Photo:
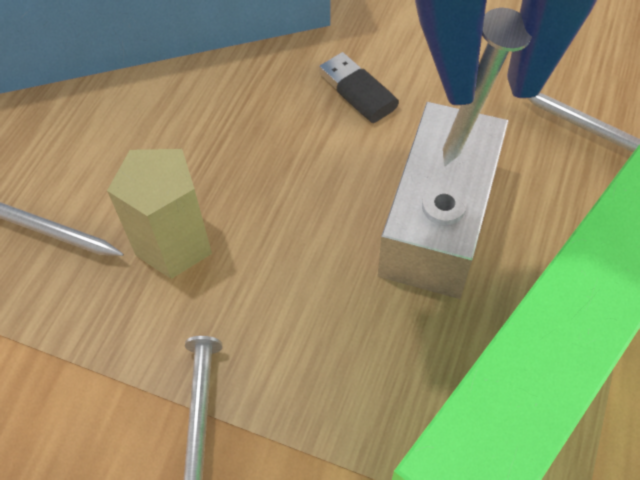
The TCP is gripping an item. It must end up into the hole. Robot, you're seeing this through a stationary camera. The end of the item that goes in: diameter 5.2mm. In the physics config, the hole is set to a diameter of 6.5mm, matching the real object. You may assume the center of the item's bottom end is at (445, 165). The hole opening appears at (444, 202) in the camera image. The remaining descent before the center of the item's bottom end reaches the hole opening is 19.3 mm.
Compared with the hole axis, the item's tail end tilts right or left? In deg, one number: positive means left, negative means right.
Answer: -8
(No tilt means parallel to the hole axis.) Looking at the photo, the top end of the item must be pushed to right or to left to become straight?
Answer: left
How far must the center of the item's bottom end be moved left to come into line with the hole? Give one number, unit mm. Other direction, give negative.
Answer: -2
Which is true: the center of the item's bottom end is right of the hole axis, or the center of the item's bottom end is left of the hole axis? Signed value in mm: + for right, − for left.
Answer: -2
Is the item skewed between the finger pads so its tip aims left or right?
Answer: left
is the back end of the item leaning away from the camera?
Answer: no
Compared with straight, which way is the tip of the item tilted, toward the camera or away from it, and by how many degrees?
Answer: Away from the camera, 4°
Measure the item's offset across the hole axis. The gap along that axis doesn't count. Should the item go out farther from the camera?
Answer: Yes
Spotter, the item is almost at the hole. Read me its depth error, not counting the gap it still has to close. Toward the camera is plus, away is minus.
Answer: +1 mm
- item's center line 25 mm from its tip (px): (468, 112)
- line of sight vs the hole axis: 36°
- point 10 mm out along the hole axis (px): (448, 182)
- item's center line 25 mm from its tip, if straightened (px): (457, 104)
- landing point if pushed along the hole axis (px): (437, 203)
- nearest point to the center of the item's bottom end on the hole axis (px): (453, 163)
